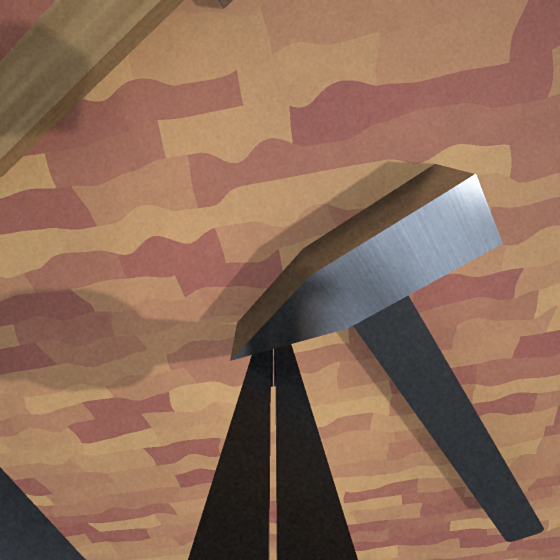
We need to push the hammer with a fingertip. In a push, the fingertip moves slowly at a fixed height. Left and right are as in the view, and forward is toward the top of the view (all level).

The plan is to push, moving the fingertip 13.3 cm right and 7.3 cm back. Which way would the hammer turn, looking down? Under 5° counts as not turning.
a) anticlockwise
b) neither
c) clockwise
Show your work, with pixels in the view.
The push goes from (273, 353) to (494, 446).
In the view, it goes mostly right.
The center of mass is at (377, 290).
The push's line passes below the center of mass.
Pushing right, below the center of mass, turns it counterclockwise.
Answer: a

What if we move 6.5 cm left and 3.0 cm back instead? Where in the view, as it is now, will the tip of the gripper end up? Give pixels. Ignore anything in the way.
(152, 399)

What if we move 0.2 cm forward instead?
(273, 350)
